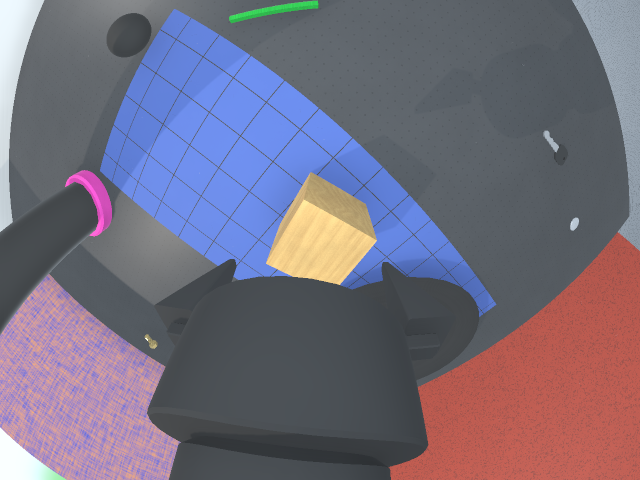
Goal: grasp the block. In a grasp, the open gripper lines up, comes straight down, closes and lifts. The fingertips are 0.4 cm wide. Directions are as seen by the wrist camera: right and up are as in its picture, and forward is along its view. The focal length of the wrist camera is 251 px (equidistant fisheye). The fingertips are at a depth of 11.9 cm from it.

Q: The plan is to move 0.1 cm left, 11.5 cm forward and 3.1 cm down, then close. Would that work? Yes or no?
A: No
